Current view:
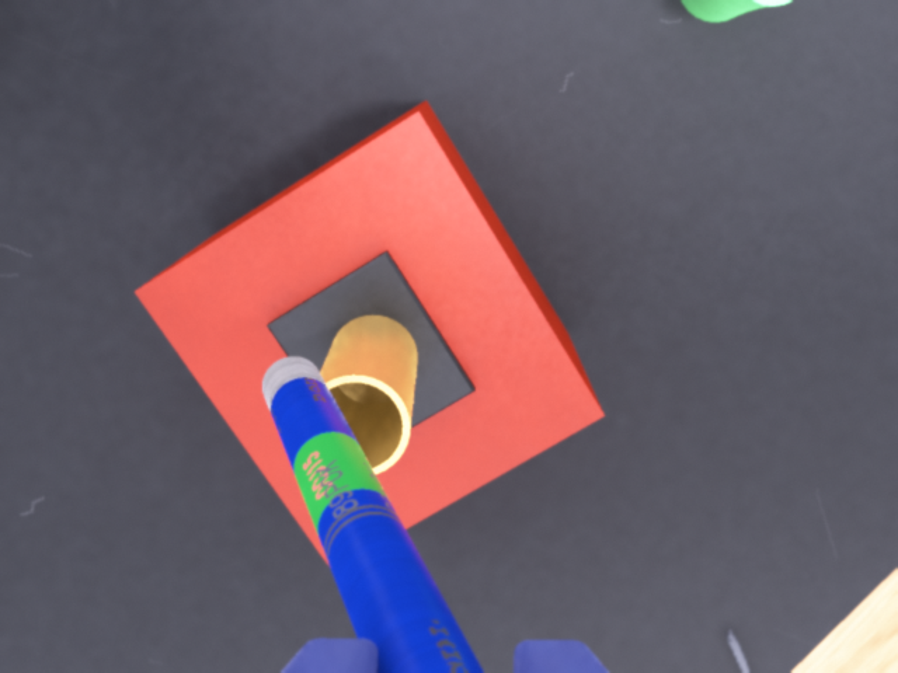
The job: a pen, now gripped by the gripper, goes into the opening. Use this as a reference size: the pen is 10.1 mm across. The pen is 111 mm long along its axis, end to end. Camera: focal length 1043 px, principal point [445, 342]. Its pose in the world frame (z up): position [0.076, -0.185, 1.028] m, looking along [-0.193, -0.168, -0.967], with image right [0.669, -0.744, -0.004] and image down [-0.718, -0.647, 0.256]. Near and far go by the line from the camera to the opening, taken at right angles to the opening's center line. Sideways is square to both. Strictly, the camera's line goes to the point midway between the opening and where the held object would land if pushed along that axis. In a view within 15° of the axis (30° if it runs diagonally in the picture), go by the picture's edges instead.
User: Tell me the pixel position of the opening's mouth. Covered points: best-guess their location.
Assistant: [356, 427]

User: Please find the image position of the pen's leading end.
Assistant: [291, 382]

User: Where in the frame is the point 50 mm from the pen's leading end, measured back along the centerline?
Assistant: [355, 520]

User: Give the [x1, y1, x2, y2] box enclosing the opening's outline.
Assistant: [309, 382, 402, 470]

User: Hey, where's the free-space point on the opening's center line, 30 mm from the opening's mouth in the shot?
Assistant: [338, 494]

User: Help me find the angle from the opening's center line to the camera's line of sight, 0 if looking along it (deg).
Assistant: 20°

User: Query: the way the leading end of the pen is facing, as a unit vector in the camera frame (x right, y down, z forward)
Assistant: [-0.30, -0.32, 0.90]

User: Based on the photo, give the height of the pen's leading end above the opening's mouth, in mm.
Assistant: 4 mm

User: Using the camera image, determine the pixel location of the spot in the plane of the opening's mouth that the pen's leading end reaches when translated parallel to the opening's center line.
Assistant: [294, 375]

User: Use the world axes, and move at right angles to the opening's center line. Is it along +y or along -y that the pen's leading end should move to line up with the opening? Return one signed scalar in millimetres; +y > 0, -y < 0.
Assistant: -14

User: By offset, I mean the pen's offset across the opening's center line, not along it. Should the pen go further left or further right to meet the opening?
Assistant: right

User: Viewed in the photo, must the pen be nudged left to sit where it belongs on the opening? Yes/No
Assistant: No

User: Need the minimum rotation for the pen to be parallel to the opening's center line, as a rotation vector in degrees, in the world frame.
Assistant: [-16, -8, 0]

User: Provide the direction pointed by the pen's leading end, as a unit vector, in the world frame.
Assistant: [-0.14, 0.27, -0.95]

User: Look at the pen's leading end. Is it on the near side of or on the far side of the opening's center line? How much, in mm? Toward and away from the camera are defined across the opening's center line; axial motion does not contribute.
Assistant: Near side, 5 mm

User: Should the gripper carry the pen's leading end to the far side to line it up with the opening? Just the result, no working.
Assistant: Yes

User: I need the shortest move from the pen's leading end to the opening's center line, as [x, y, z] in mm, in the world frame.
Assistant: [0.0, -14.1, 0.0]

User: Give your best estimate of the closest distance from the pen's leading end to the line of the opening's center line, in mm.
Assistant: 14 mm
